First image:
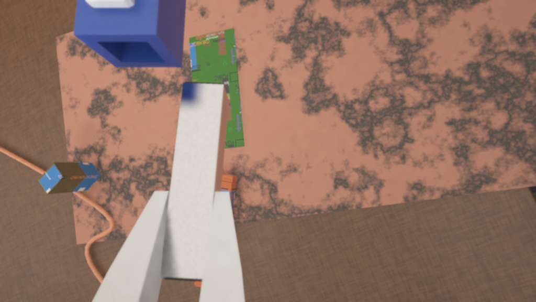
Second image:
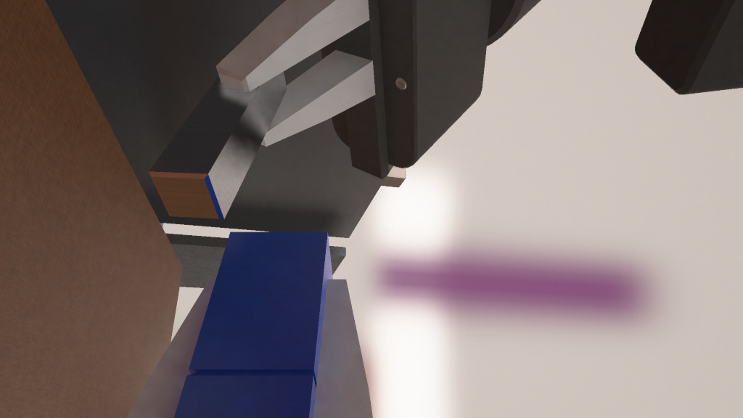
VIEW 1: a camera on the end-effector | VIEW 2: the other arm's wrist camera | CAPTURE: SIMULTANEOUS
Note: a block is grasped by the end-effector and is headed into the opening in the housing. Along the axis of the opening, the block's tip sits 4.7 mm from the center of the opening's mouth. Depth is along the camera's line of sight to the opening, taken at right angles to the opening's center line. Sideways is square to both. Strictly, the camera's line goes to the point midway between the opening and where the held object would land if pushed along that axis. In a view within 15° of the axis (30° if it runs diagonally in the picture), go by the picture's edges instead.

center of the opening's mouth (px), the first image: [133, 52]
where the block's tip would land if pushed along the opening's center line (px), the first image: [207, 77]
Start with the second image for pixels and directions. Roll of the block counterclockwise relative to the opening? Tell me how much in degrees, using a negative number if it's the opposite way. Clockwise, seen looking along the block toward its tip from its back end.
-2
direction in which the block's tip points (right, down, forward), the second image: [-0.10, 0.68, -0.72]
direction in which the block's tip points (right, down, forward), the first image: [0.05, -0.97, 0.24]
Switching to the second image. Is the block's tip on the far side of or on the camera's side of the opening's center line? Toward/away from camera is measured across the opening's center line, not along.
camera's side
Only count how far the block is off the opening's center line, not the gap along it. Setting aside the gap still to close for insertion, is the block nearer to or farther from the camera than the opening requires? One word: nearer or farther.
nearer
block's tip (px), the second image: [186, 198]
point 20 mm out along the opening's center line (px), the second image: [295, 208]
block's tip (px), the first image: [207, 89]
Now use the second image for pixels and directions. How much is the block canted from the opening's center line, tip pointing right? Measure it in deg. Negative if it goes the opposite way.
-6
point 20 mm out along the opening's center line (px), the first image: [128, 115]
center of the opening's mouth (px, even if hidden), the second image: [285, 262]
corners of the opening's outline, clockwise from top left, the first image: [96, 41], [147, 41], [165, 62], [121, 62]
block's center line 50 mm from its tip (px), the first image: [193, 227]
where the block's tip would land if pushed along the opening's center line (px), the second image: [180, 212]
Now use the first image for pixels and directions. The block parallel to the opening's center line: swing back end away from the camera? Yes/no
yes
